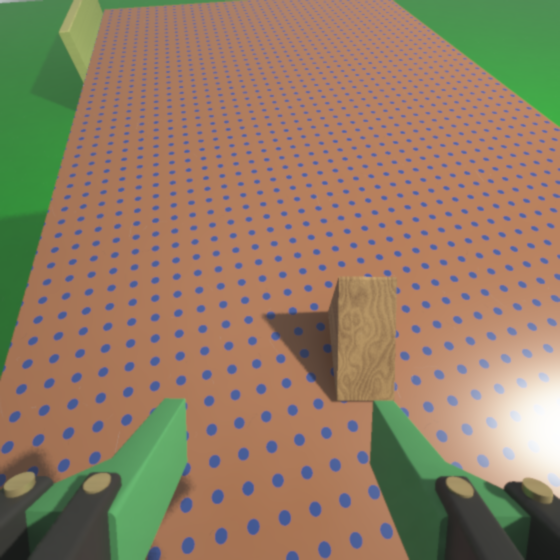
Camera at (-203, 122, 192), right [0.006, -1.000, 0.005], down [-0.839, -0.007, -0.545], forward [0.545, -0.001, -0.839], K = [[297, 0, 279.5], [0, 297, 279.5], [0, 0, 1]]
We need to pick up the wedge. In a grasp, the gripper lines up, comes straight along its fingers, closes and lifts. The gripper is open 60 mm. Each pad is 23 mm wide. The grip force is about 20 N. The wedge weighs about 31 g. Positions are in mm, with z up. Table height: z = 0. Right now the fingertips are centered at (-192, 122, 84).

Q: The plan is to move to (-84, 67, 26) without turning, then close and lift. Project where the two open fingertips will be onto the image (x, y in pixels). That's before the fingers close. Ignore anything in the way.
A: (315, 265) and (403, 266)

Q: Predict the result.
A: It's held firmly, and lifts cleanly.

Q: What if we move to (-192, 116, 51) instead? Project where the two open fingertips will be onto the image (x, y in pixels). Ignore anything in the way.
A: (221, 440) and (365, 442)

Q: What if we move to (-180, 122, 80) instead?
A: (195, 395) and (363, 397)

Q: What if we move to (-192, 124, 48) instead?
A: (202, 440) and (344, 442)

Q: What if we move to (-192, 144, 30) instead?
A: (170, 444) and (295, 445)

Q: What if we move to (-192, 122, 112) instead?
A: (156, 417) and (401, 420)

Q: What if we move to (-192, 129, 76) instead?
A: (171, 433) and (344, 435)
